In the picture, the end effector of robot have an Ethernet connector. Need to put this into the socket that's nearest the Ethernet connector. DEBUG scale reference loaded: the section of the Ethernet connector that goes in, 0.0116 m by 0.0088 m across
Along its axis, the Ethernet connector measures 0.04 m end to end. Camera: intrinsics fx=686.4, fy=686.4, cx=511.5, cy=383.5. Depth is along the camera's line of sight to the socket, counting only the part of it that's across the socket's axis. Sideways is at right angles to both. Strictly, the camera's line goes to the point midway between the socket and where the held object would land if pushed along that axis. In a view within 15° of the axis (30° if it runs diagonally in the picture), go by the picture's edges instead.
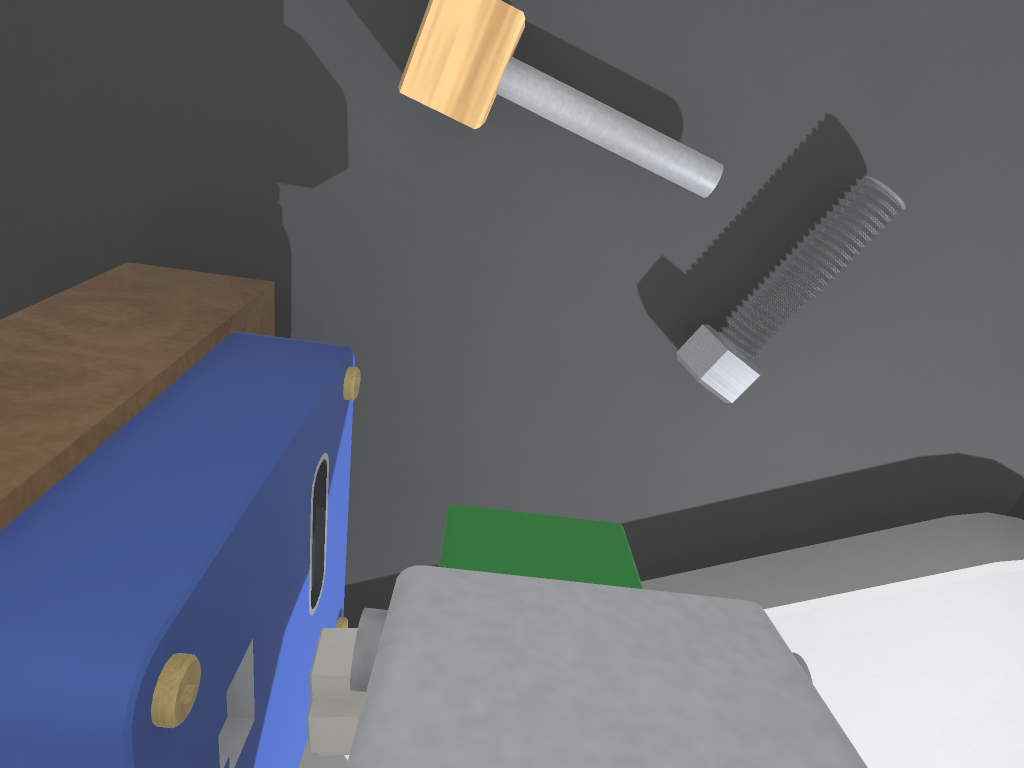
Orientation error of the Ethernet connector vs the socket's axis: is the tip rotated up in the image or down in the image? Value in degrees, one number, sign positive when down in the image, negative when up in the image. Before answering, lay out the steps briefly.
Tip at (317, 691)
10 mm back along its center line: (410, 690)
If it were straight, that would be at (409, 701)
The difference has a component of 10.7 px up in the image
At about 10.06 px/mm, that's 10.7 / 10.06 = 1.1 mm
Its back end leans asin(1.1 / 10) = 6° that way, so its tip points down in the image
Final answer: +6
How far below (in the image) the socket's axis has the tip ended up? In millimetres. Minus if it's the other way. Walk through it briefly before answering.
Tip at (317, 691), socket at (241, 707)
Gap along the axis ≈ 7.1 mm
Pushed straight in, it lands at (251, 683)
Its miss has a component of 24.3 px up in the image
Scale that way ≈ 10.55 px/mm
Offset = 24.3 / 10.55 = 2.3 mm
Final answer: -2.3
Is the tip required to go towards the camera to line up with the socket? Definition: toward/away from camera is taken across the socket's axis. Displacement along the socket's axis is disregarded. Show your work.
Tip at (317, 691), socket at (241, 707)
Gap along the axis ≈ 7.1 mm
Pushed straight in, it lands at (251, 683)
Its miss has a component of 4.1 px away from the camera
Scale that way ≈ 2.4 px/mm
Offset = 4.1 / 2.4 = 1.7 mm
Final answer: Yes
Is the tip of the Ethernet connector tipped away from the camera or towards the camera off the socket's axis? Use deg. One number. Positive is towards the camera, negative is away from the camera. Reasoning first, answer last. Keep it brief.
If it were straight, the Ethernet connector would be seen about 81° from end-on
It's seen about 81° from end-on
Its back end leans 81 - 81 = 0°
Final answer: 0
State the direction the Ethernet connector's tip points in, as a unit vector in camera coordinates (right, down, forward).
[-1.00, -0.04, -0.09]
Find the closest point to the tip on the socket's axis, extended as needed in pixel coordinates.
(309, 714)
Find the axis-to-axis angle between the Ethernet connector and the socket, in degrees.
6 degrees
